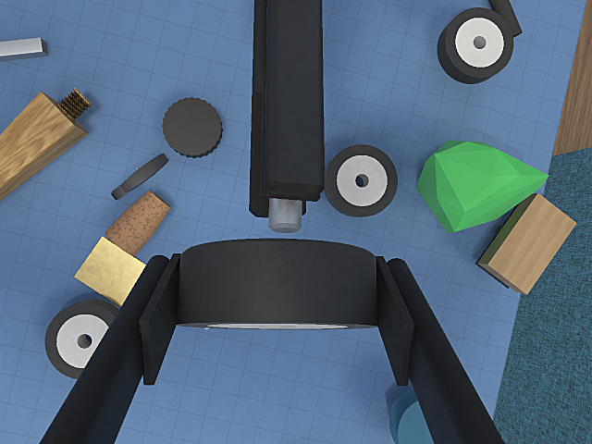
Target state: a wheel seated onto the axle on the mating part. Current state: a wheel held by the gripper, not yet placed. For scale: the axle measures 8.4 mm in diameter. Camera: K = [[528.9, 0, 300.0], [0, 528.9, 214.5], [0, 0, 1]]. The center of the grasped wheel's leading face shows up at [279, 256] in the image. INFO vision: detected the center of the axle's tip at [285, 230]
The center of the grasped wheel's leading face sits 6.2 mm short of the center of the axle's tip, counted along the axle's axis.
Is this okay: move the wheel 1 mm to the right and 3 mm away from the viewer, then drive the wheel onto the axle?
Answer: Not yet. That move goes the wrong way. Shift the wheel 1 mm to the right and 3 mm toward the viewer. Then slide it straight on.
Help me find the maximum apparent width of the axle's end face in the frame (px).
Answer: 25
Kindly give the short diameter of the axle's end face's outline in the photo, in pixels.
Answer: 5
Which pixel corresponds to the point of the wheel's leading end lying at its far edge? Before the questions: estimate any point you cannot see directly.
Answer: [279, 270]
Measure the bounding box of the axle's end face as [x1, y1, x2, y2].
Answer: [272, 227, 297, 233]
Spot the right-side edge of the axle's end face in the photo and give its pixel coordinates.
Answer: [297, 230]
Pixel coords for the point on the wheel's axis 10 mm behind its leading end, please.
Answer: [278, 295]
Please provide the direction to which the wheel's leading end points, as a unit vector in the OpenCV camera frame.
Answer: [0.01, -0.97, 0.24]
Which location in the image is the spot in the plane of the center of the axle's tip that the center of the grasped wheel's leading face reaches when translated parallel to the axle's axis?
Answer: [279, 233]
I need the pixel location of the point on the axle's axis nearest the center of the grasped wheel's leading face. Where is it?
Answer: [284, 254]
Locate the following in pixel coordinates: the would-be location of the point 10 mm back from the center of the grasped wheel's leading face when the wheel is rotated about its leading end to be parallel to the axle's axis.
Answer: [278, 295]
